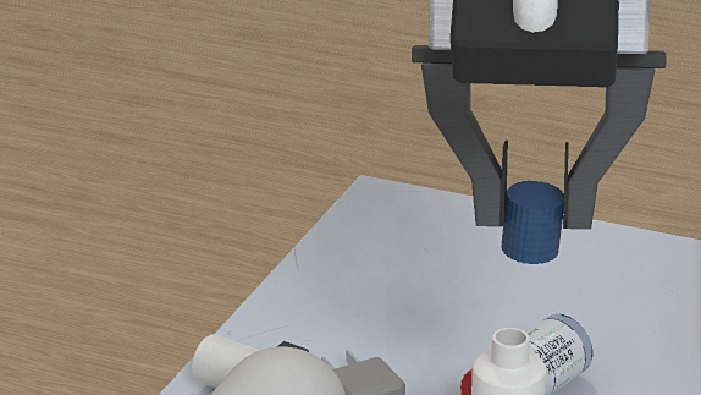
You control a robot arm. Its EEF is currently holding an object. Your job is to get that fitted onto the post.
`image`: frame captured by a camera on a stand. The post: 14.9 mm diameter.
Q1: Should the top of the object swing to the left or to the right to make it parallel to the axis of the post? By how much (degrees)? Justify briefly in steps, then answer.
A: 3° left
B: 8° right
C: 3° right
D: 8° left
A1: Lower end at (529, 249)
20 mm back along its center line: (534, 204)
If it were straight, that would be at (532, 203)
The difference has a component of 2.7 px to the right
At about 2.64 px/mm, that's 2.7 / 2.64 = 1.0 mm
Its top leans asin(1.0 / 20) = 3° that way, so its lower end points to the left
=> A

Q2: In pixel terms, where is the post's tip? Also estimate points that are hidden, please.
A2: (510, 337)

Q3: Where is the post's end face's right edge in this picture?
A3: (529, 338)

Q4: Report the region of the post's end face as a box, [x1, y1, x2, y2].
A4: [492, 327, 529, 347]

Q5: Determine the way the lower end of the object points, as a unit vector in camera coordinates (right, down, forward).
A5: [-0.07, 0.86, 0.51]

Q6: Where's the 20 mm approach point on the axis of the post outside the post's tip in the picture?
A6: (512, 293)

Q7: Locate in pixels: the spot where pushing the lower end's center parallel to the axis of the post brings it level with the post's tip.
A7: (525, 336)
